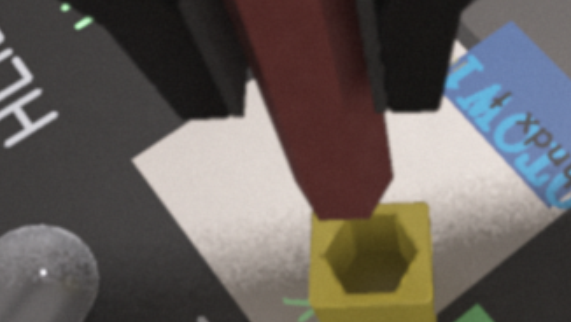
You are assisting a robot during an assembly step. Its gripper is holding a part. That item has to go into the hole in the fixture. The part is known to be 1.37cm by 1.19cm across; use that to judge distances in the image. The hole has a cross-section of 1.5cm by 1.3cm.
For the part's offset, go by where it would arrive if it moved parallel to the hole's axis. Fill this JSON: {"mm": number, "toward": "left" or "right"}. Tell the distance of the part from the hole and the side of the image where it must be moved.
{"mm": 1.0, "toward": "right"}
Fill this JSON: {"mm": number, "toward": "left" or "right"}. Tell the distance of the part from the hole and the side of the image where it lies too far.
{"mm": 1.0, "toward": "left"}
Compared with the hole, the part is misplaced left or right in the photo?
Left
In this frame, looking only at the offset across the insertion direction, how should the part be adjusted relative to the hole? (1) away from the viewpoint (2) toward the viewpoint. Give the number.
2
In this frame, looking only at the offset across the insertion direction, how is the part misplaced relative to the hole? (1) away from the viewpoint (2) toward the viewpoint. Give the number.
1
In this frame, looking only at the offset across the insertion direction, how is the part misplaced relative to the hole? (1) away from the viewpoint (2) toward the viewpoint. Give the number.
1
